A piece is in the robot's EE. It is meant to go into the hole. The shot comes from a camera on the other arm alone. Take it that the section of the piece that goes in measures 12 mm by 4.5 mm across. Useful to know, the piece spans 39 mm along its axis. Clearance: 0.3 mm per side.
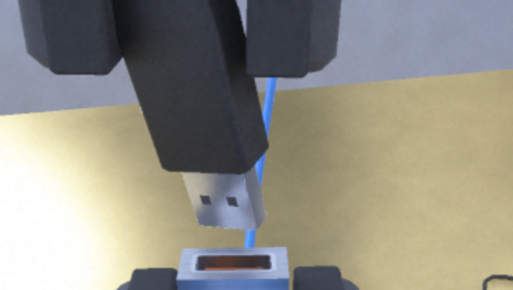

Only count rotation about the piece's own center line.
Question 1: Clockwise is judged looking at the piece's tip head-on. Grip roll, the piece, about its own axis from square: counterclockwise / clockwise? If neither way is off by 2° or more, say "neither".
counterclockwise
